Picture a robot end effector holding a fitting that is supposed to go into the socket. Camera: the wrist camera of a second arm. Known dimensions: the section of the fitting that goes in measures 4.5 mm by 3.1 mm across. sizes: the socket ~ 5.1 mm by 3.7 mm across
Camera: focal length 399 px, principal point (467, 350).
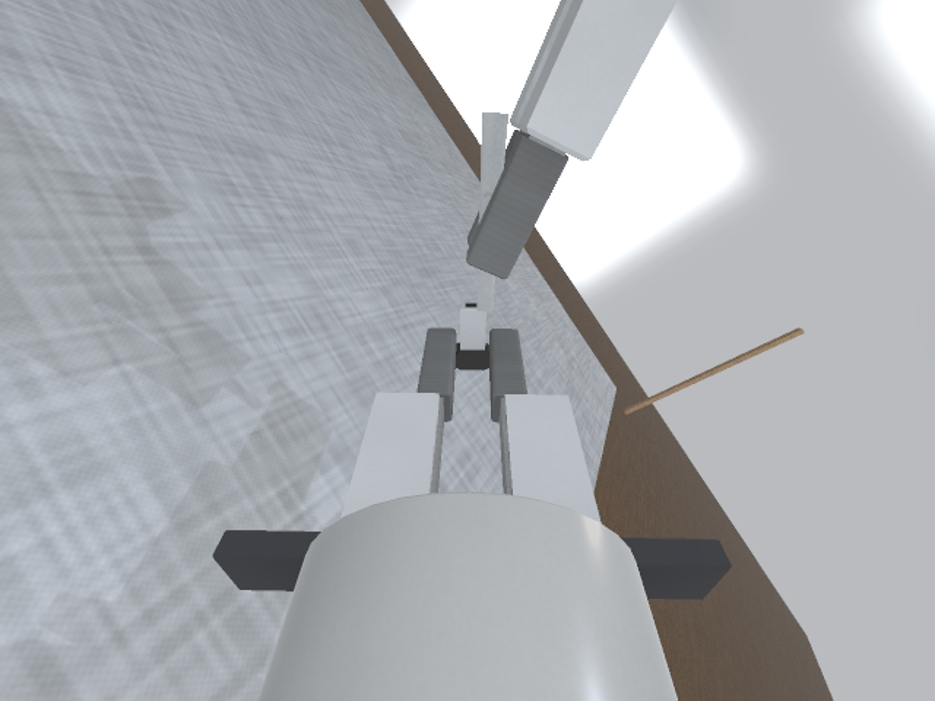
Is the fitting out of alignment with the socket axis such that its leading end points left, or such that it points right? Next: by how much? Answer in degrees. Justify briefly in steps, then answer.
Leading end at (485, 309)
50 mm back along its center line: (494, 132)
If it were straight, that would be at (490, 132)
The difference has a component of 3.9 px right
At about 3.82 px/mm, that's 3.9 / 3.82 = 1.0 mm
Its tail end leans asin(1.0 / 50) = 1° that way, so its leading end points left
Final answer: 1° left

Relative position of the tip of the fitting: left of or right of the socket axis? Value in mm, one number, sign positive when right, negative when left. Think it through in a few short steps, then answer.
Leading end at (485, 309), socket at (473, 305)
Gap along the axis ≈ 2.3 mm
Pushed straight in, it lands at (484, 316)
Its miss has a component of 12.0 px right
Scale that way ≈ 2.99 px/mm
Offset = 12.0 / 2.99 = 4.0 mm
Final answer: +4.0

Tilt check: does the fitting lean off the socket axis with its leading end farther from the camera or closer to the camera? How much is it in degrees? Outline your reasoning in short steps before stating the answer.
If it were straight, the fitting would be seen about 69° from end-on
It's seen about 67° from end-on
Its tail end leans 69 - 67 = 2° closer to the camera, so its leading end points farther from the camera
Final answer: 2° farther

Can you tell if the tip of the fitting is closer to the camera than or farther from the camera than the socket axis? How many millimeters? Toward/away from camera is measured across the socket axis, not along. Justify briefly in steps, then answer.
Leading end at (485, 309), socket at (473, 305)
Gap along the axis ≈ 2.3 mm
Pushed straight in, it lands at (484, 316)
Its miss has a component of 11.0 px closer to the camera
Scale that way ≈ 1.08 px/mm
Offset = 11.0 / 1.08 = 10.2 mm
Final answer: 10.2 mm closer

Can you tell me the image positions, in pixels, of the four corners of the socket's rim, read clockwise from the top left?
(465, 303), (480, 303), (480, 307), (465, 307)

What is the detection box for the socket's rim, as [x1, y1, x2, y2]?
[465, 303, 480, 307]

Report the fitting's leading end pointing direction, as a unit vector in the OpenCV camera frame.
[-0.03, 0.88, 0.48]

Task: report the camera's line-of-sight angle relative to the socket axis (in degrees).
70
